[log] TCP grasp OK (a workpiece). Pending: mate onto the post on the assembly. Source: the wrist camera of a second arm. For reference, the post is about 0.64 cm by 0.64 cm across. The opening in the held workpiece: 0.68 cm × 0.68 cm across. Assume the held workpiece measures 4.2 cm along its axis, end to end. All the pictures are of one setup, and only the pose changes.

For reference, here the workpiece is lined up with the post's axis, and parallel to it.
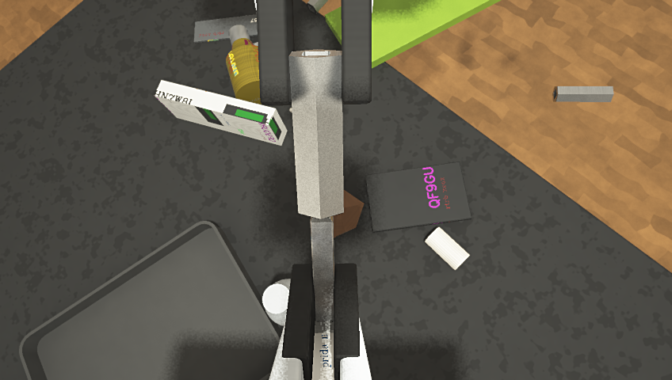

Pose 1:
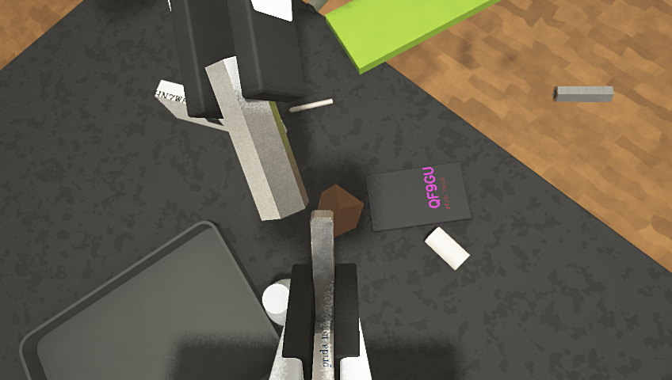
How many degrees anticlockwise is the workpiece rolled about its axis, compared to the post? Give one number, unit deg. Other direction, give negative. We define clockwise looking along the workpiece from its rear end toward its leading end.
-2

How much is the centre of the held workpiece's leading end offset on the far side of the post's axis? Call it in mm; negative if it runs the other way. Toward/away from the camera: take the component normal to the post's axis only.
-2.1

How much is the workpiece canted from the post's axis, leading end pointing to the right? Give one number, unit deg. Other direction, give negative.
+16

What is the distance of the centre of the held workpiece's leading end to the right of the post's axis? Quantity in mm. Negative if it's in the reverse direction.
-9.9

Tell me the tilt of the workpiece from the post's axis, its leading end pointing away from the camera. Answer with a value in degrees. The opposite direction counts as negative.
-13
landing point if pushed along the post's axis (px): [286, 219]
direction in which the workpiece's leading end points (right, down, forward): [0.30, 0.93, 0.22]

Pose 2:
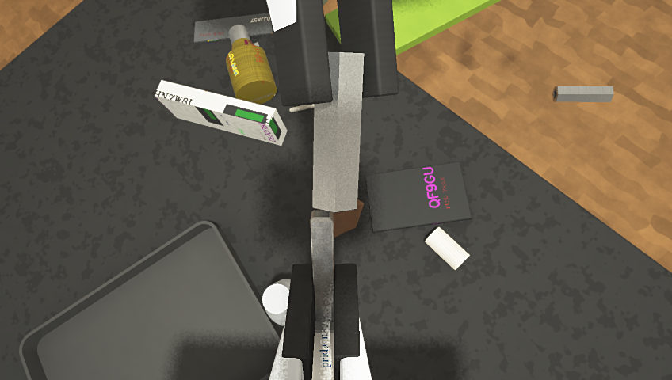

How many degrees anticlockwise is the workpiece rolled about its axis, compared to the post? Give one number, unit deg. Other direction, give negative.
+1

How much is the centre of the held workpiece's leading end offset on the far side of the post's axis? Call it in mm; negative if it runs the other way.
+2.7

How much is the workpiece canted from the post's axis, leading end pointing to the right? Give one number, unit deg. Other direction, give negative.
-3

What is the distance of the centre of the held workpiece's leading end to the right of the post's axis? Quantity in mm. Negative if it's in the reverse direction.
+3.8

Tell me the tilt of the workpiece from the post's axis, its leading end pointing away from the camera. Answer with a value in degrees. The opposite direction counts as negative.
-9
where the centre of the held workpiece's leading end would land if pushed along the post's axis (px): [334, 208]
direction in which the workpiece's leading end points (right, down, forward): [-0.03, 0.96, 0.27]
